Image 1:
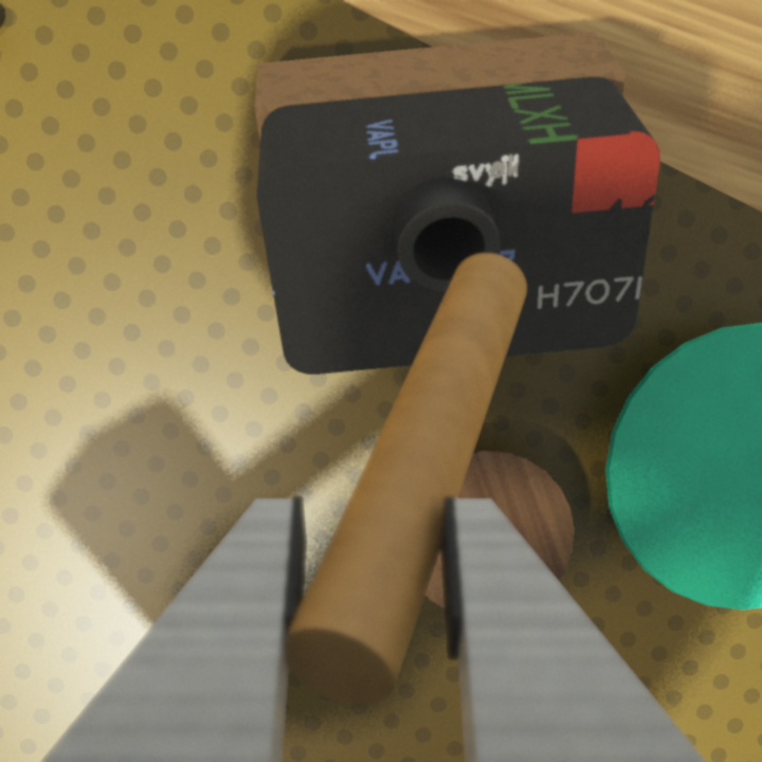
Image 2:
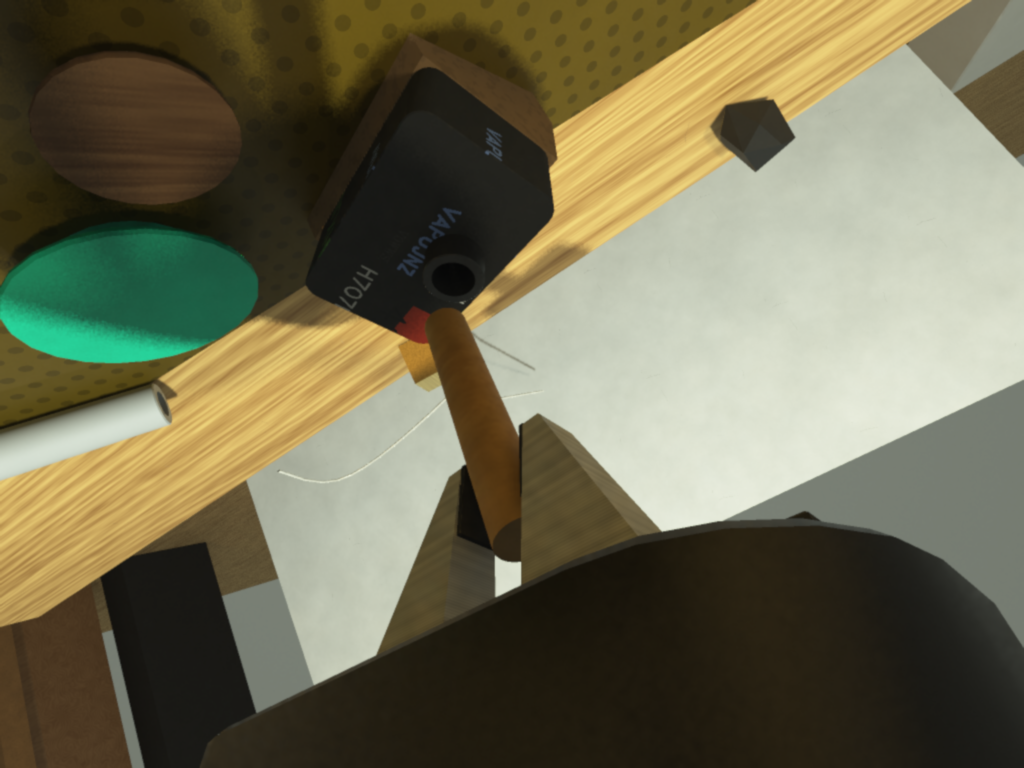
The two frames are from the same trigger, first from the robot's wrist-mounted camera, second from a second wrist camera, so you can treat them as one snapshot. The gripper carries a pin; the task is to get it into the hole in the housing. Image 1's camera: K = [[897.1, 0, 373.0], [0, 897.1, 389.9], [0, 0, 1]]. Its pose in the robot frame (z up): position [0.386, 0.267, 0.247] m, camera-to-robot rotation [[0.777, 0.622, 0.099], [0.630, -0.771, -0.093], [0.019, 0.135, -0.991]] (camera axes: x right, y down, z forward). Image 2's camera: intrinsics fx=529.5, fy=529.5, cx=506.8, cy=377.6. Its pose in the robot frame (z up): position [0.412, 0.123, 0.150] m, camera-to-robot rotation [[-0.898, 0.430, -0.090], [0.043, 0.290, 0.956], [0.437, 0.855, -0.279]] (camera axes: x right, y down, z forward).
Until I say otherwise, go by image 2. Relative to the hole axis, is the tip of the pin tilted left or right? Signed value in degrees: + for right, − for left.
-13
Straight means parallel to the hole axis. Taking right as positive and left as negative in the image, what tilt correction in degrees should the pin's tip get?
13°
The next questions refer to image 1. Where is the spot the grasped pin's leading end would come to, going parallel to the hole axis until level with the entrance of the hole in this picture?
(476, 239)
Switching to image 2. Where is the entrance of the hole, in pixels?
(453, 279)
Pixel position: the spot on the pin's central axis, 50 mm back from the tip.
(482, 423)
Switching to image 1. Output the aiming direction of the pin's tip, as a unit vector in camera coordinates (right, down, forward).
[0.30, -0.60, 0.74]
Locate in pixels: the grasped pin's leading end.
(489, 285)
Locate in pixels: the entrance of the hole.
(449, 249)
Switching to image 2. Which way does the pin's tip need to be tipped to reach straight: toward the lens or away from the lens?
Toward the lens, by 17°.
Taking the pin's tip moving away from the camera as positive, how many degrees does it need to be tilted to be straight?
-17°
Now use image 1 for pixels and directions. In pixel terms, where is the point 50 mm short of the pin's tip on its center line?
(419, 462)
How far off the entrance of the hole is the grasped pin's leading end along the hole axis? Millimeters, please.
16.7 mm
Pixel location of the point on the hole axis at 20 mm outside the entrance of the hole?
(463, 305)
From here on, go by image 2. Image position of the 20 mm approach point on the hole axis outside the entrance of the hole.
(450, 322)
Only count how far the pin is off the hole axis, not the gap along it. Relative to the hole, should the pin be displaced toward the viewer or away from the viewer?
Toward the viewer
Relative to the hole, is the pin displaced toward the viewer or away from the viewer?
Away from the viewer
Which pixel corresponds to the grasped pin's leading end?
(445, 327)
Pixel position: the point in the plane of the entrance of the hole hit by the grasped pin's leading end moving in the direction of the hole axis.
(448, 292)
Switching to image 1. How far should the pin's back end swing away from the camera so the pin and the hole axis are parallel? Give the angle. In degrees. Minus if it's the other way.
8
